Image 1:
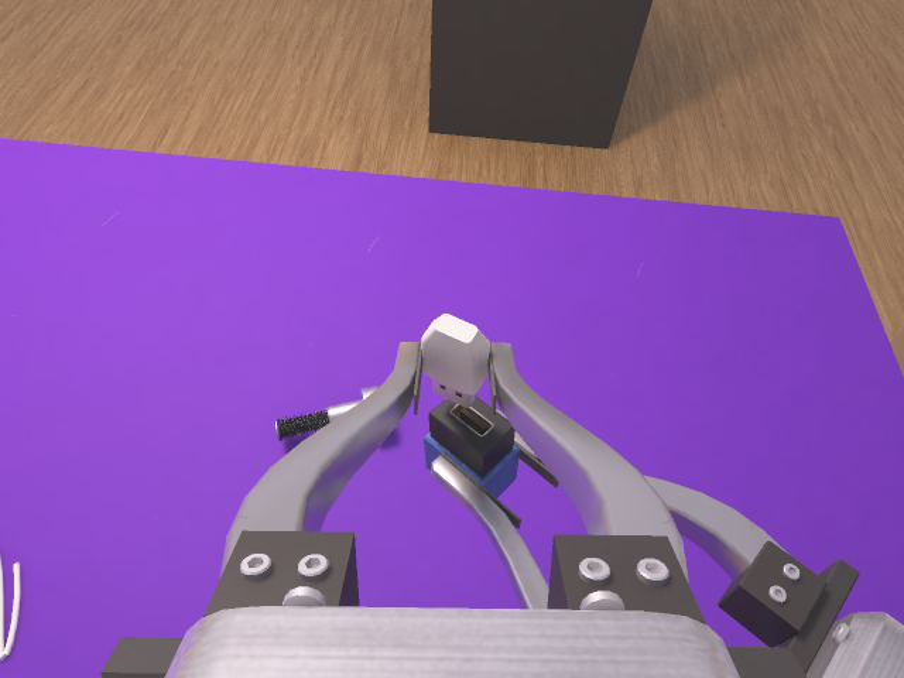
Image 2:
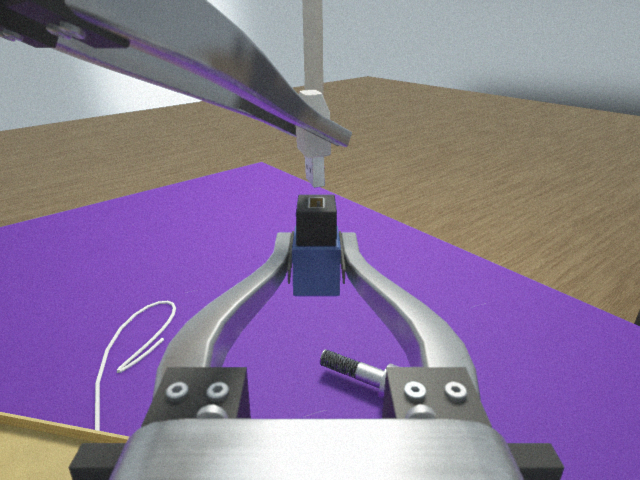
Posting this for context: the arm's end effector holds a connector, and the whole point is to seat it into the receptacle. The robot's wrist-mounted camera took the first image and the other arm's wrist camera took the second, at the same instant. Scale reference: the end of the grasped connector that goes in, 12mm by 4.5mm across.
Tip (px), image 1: (454, 395)
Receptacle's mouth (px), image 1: (471, 418)
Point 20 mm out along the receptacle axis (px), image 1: (472, 377)
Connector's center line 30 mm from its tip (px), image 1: (455, 335)
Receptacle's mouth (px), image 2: (316, 202)
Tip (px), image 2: (315, 182)
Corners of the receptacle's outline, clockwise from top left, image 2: (310, 197), (322, 197), (323, 207), (309, 207)
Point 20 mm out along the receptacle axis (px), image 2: (316, 148)
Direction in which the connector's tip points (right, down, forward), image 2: [0.05, 0.89, 0.45]
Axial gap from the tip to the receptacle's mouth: 6 mm
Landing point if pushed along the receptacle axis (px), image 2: (315, 197)
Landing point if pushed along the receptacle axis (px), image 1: (454, 406)
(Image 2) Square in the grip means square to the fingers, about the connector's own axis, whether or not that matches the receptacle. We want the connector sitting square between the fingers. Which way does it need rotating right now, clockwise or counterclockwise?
It needs rotating counterclockwise, by 28.0°.
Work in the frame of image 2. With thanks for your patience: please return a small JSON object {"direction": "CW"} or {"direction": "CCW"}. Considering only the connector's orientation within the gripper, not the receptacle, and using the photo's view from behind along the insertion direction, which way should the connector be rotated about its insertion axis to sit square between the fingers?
{"direction": "CCW"}
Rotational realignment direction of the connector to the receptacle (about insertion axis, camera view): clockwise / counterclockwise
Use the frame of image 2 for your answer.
clockwise
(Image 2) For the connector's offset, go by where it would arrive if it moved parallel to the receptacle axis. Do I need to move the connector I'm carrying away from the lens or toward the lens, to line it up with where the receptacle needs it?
I need to move it toward the lens.
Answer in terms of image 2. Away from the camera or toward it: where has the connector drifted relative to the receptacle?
Away from it
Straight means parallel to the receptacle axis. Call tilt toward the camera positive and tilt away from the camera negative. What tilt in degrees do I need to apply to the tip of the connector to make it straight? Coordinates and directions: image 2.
+4.7°
